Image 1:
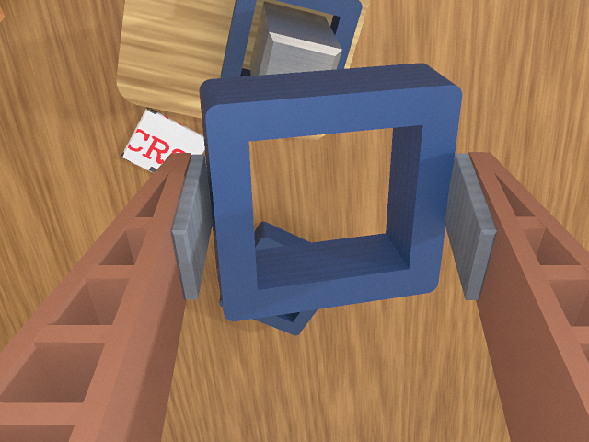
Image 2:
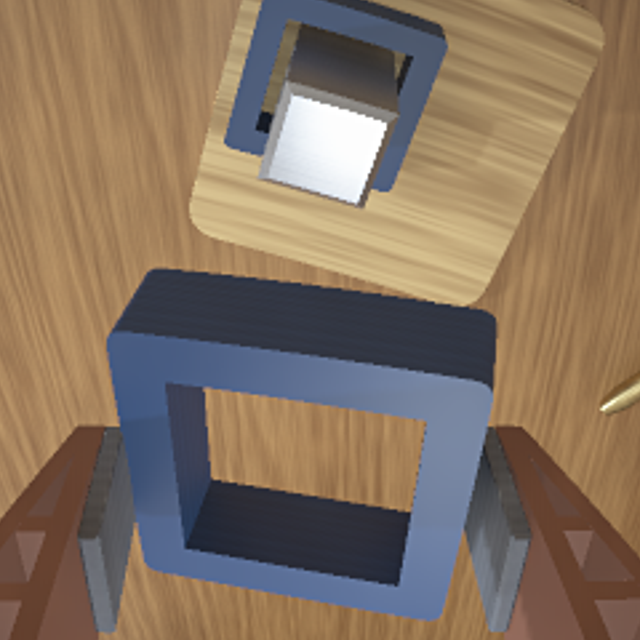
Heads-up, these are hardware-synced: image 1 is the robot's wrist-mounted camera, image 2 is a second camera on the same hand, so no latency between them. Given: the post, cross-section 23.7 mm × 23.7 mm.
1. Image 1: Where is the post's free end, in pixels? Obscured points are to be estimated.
[296, 79]

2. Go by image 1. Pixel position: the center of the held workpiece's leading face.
[318, 177]

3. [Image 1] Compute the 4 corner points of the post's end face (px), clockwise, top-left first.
[273, 41], [335, 56], [318, 114], [259, 101]

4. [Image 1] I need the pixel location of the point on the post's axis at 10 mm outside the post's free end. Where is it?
[299, 89]

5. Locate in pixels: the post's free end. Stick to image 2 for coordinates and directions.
[326, 150]

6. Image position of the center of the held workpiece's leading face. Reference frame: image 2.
[312, 419]

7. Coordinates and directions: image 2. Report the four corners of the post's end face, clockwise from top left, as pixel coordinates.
[292, 95], [387, 123], [357, 203], [267, 177]

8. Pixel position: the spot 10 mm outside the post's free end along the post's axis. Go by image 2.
[323, 170]

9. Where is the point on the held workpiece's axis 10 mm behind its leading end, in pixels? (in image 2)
[298, 470]

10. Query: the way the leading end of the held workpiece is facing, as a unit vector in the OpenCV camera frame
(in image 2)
[0.24, -0.73, 0.64]

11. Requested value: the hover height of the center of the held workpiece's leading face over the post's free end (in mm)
78 mm

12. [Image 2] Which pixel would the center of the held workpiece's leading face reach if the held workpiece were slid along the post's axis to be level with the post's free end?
[334, 173]

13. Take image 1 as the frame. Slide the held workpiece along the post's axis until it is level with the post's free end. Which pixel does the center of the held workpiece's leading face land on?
[290, 63]

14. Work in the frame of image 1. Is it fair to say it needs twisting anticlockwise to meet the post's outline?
No

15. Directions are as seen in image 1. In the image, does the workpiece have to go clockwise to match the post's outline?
Yes.

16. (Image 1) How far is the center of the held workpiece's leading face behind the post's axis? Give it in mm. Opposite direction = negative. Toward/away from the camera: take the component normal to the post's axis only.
-5

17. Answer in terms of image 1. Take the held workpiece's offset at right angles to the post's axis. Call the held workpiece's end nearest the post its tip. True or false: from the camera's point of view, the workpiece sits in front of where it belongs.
True

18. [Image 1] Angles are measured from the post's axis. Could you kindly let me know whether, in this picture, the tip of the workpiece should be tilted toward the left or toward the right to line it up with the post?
The tip should be tilted toward the right.

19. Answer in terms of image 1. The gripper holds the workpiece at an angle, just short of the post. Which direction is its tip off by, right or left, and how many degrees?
Left, 7 degrees
